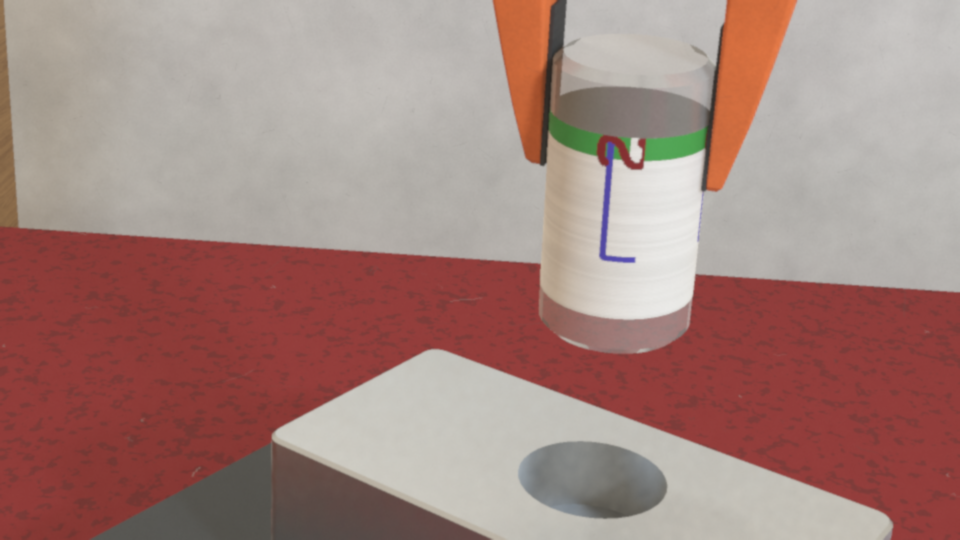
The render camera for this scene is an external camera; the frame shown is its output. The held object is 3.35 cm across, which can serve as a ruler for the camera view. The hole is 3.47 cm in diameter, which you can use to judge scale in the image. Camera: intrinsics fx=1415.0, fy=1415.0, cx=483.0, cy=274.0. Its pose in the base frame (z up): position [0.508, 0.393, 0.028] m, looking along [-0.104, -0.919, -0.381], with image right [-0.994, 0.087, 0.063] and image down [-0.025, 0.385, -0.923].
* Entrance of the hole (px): [592, 478]
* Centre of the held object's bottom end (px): [613, 322]
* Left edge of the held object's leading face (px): [547, 316]
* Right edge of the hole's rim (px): [667, 487]
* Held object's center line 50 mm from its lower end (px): [631, 107]
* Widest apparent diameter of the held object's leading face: 132 px
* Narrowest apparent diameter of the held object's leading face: 59 px
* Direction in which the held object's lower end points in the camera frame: [-0.04, 0.90, 0.43]
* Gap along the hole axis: 38.5 mm
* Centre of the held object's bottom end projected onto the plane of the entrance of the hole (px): [597, 472]
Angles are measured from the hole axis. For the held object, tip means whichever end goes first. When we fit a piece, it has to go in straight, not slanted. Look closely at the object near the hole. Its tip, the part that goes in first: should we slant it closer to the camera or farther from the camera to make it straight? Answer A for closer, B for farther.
A
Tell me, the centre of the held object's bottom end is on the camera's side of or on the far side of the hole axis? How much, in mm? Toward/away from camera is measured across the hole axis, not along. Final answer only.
Far side, 2.7 mm
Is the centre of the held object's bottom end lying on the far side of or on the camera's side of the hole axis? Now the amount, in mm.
Far side, 2.7 mm
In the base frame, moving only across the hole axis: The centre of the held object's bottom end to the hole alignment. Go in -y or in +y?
+y
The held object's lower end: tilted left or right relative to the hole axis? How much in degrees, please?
Right, 1°
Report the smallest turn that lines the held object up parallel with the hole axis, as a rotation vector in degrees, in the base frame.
[3, -2, 0]
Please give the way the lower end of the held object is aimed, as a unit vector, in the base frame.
[-0.03, -0.05, -1.00]
